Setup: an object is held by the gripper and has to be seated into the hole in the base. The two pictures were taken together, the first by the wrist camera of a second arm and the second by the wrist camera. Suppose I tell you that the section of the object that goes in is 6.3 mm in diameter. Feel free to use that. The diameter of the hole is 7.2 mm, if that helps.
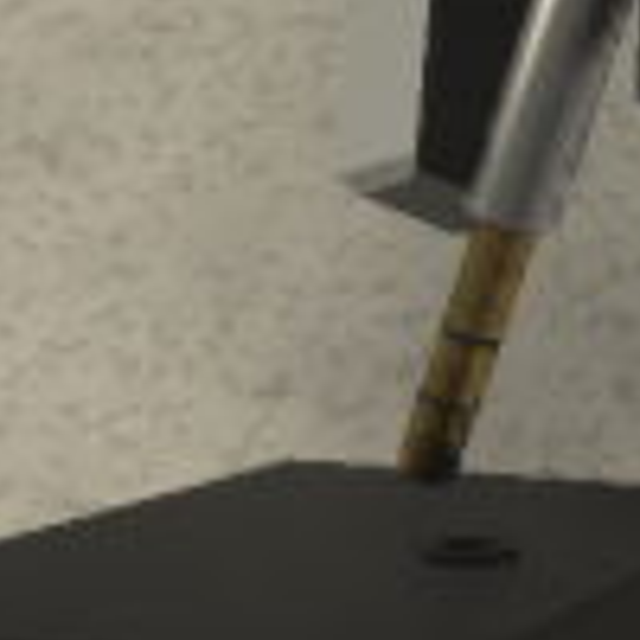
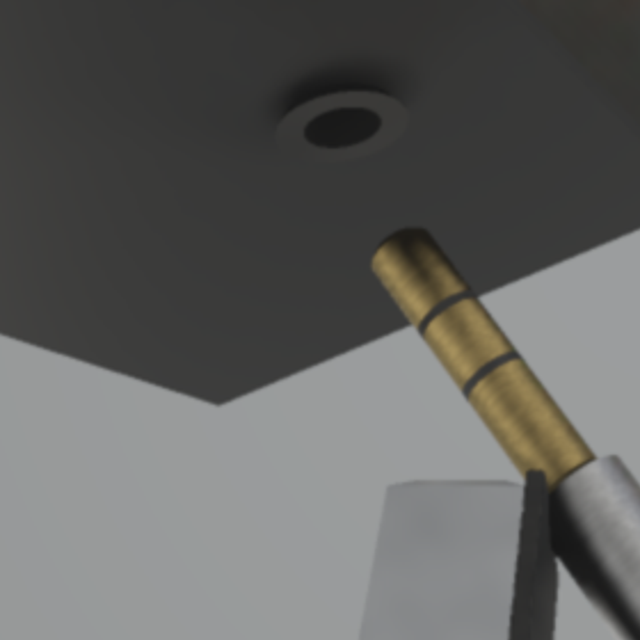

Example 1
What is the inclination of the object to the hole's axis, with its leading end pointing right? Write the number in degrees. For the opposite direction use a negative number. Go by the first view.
-15

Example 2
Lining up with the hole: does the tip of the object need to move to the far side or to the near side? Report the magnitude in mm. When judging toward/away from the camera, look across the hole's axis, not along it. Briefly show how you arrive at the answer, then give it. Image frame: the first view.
The first view: leading end at (422, 476), hole at (469, 544)
The second view: leading end at (395, 243), hole at (342, 127)
Let g be the gap along the axis, d the offset away from the first view's camera, and s the offset to the right in the first view
s ≈ -4.9 mm
In the first view it looks 7.1 mm out along the axis: 0.98 g + 0.19 d = 7.1
In the second view it looks 2.6 mm across the axis (right is positive): -0.77 d + 0.63 s = 2.6
Solving: g = 8.7 mm, d = -7.4 mm
Answer: far side, 7.4 mm

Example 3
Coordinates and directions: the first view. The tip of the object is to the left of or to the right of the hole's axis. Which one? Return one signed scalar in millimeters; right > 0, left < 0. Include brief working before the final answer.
Leading end at (422, 476), hole at (469, 544)
Gap along the axis ≈ 8.7 mm
Pushed straight in, it lands at (420, 558)
Its miss has a component of 48.1 px left
Scale that way ≈ 9.84 px/mm
Offset = 48.1 / 9.84 = 4.9 mm
Answer: -4.9

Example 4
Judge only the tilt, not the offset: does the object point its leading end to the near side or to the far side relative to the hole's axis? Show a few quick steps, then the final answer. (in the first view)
If it were straight, the object would be seen about 81° from end-on
It's seen about 67° from end-on
Its back end leans 81 - 67 = 14° to the near side, so its leading end points to the far side
Answer: far side
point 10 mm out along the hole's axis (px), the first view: (471, 453)
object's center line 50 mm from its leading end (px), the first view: (570, 35)
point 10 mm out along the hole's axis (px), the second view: (362, 221)
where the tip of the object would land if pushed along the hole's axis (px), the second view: (378, 165)
